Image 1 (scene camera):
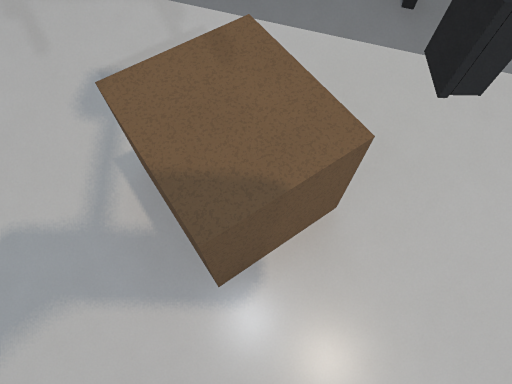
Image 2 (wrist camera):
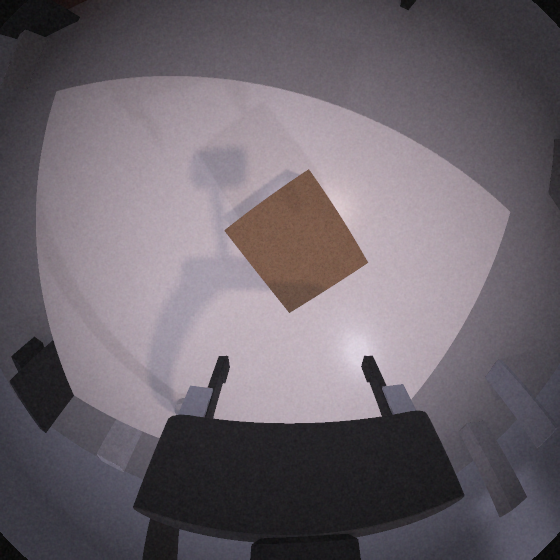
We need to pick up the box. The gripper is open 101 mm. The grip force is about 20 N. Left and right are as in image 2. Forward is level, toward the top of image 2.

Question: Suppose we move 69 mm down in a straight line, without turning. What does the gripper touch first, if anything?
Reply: Nothing
